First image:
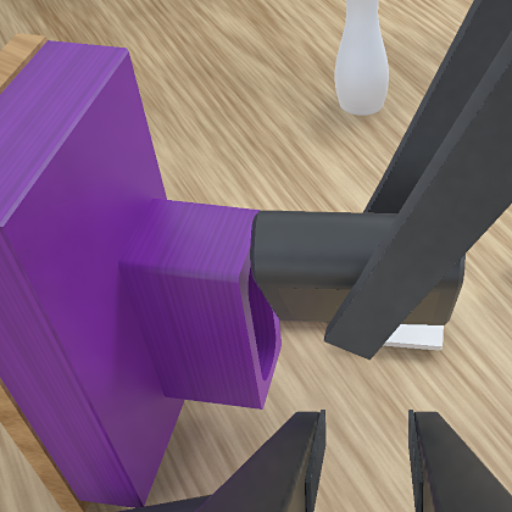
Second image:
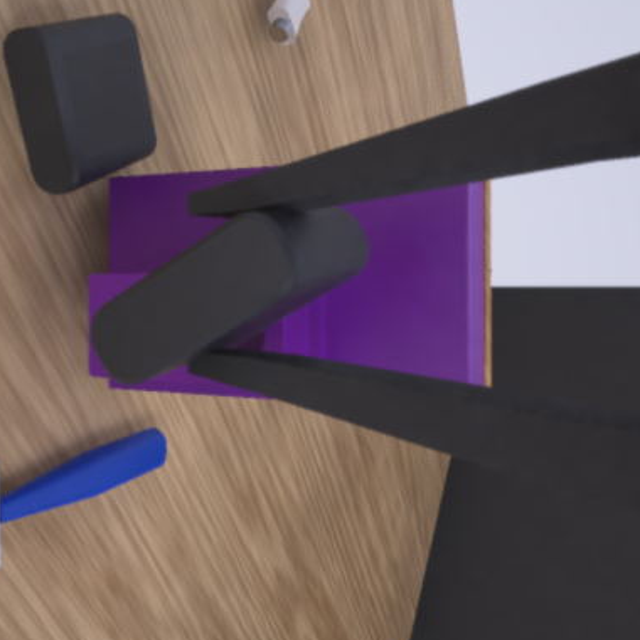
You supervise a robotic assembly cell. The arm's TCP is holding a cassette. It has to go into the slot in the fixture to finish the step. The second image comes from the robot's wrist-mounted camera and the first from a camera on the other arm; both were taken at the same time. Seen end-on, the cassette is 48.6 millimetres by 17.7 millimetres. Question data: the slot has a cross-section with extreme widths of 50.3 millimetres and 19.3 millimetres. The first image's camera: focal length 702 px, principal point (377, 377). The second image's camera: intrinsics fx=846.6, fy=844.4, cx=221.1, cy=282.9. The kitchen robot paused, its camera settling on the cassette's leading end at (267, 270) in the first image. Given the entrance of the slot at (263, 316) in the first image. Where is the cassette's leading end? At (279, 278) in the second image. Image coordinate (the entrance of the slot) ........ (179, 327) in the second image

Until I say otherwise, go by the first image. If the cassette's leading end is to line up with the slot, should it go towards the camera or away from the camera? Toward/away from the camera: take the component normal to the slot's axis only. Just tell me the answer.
away

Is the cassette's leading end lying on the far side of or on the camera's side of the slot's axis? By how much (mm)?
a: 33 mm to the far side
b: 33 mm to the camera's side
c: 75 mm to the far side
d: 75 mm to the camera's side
b
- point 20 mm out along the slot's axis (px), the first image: (327, 324)

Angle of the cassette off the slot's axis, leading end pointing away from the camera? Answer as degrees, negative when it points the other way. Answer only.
-3
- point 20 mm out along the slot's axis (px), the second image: (138, 331)
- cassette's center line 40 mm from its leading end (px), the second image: (203, 298)
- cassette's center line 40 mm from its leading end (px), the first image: (423, 275)

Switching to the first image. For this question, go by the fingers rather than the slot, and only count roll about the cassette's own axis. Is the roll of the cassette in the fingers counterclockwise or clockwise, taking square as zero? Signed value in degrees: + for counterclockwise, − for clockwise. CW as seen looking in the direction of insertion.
29
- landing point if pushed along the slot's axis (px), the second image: (291, 279)
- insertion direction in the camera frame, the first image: [-0.99, -0.12, 0.06]
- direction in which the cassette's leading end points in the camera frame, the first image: [-1.00, -0.03, 0.02]

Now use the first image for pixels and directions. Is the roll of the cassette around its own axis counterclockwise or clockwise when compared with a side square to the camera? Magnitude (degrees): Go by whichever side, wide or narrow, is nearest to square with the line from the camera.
clockwise, 17°
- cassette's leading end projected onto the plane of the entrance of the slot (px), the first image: (238, 267)

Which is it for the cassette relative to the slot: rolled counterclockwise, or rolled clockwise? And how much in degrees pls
counterclockwise, 29°

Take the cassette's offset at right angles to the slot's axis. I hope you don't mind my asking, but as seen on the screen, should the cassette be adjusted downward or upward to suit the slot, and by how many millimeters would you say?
Downward, 13 mm
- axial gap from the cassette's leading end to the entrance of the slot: 8 mm

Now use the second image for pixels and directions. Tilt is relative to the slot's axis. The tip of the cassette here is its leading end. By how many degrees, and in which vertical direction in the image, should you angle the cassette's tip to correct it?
6° down

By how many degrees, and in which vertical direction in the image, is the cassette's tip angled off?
6° up
